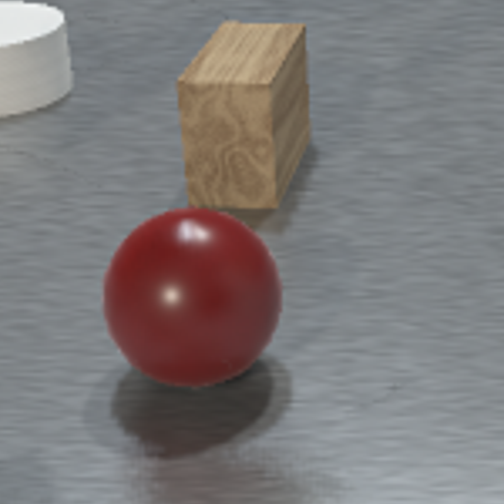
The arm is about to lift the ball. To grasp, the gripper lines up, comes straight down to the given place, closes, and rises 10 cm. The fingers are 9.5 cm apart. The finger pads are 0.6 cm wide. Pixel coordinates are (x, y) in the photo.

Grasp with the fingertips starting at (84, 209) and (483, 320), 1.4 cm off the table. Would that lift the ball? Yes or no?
No
